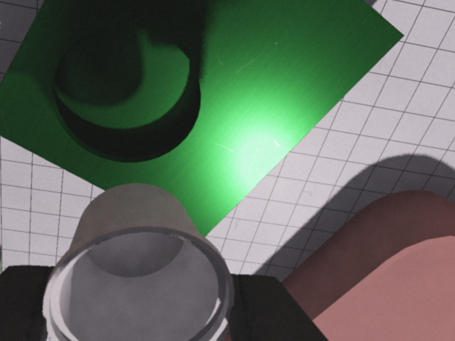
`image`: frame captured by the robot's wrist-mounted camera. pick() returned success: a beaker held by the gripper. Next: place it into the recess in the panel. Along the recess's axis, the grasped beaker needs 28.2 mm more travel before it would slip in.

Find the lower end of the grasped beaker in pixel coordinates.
[134, 232]
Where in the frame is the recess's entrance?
[126, 100]
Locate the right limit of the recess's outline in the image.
[199, 110]
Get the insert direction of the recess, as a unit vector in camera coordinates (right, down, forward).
[-0.01, -0.51, 0.86]
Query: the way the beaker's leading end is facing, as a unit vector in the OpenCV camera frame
[-0.13, -0.37, 0.92]
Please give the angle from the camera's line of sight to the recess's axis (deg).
25 degrees
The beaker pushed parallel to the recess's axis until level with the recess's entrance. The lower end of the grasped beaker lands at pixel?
[140, 164]
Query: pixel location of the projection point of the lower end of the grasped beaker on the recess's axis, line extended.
[115, 158]
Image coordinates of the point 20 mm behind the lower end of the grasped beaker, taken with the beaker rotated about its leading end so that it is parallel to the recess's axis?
[127, 306]
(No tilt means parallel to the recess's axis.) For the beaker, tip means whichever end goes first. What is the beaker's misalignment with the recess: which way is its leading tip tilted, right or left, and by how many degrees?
Left, 6 degrees
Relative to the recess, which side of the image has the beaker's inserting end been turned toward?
Left
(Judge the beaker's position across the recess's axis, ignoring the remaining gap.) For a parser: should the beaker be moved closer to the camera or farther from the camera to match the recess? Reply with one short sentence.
It should be moved closer to the camera.
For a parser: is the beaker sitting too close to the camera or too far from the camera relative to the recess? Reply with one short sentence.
It is too far from the camera.
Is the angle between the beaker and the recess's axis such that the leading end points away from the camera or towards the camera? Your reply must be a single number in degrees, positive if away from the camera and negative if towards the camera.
9
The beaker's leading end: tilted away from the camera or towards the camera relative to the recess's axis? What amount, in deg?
away, 9 degrees
